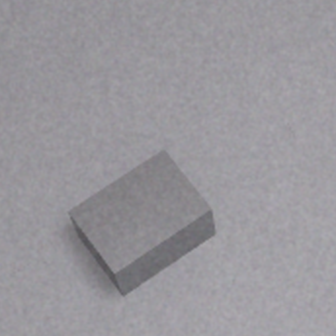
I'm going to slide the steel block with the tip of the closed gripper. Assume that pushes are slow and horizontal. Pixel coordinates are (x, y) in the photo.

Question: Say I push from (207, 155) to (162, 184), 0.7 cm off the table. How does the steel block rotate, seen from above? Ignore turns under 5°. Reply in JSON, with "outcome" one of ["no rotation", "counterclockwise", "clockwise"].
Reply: {"outcome": "counterclockwise"}

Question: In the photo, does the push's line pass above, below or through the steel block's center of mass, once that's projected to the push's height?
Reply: Above it

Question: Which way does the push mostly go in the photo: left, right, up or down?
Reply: left
